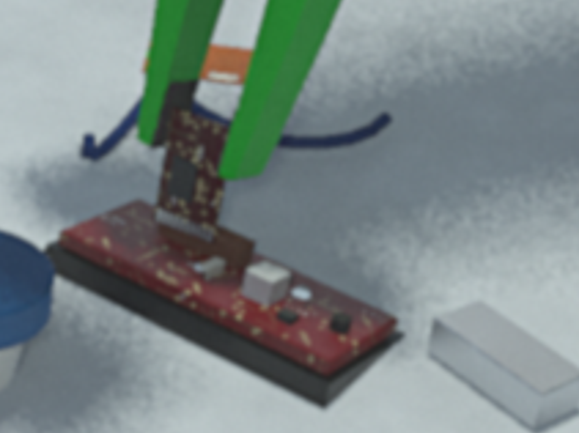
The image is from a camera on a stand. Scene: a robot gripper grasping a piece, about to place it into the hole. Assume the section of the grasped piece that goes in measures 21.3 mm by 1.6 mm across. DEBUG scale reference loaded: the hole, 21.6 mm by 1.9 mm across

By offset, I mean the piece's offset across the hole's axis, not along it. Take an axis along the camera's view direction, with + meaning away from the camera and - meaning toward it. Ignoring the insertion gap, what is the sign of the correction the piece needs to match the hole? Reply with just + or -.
+

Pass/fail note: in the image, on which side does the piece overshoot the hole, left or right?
Left

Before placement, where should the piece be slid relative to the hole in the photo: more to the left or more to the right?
It should be slid more to the right.

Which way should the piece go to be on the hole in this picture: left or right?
right
